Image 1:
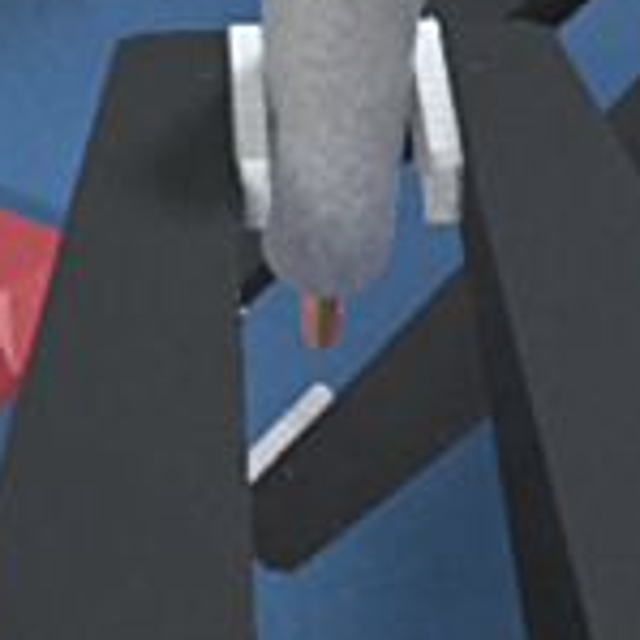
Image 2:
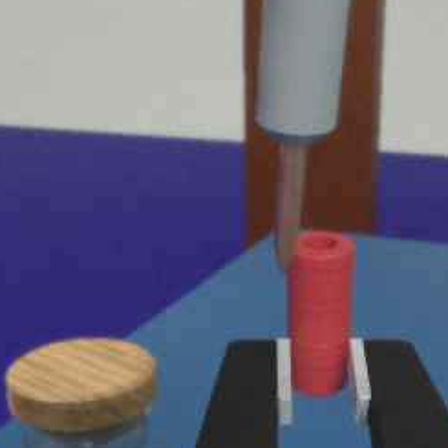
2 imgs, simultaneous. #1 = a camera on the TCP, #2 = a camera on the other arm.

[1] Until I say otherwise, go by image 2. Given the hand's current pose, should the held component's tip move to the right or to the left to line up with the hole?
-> right

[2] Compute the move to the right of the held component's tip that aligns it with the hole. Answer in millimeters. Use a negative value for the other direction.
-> 5.0

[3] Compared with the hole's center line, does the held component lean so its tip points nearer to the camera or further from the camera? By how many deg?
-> 4° further

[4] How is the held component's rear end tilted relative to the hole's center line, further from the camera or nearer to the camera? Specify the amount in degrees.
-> 4° nearer

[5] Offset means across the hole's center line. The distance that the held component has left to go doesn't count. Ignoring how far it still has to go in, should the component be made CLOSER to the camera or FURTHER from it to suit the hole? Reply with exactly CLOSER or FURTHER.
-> FURTHER

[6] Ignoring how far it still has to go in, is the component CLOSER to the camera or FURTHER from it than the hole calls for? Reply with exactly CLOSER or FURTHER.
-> CLOSER

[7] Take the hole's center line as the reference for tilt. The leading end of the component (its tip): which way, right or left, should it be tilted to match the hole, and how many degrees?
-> Right, 4°

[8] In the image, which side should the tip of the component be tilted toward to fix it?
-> Right
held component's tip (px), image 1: (318, 351)
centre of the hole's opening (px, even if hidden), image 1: (145, 431)
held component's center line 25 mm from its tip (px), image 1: (327, 213)
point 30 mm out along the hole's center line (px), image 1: (125, 315)
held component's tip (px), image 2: (283, 276)
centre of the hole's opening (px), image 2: (320, 243)
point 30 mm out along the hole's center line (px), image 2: (324, 32)
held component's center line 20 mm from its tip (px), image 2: (295, 130)
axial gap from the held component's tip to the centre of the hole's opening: 1.5 mm
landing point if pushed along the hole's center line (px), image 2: (283, 286)
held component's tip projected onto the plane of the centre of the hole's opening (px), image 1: (317, 356)
